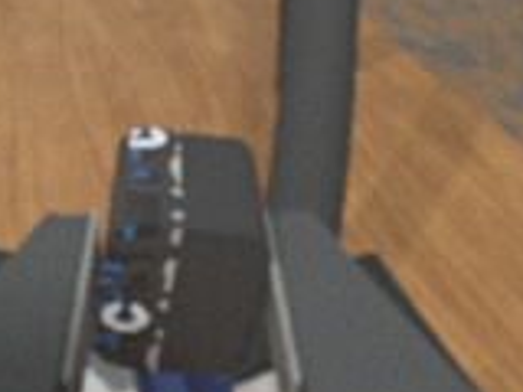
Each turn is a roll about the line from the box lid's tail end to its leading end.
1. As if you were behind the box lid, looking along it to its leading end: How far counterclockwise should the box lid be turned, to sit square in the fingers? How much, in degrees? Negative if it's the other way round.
8
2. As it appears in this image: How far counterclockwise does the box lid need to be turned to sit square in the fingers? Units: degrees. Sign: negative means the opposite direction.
8
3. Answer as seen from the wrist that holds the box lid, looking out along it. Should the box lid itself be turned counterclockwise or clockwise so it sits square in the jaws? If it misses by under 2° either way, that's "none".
counterclockwise
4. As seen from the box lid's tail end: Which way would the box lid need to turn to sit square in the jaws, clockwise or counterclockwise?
counterclockwise
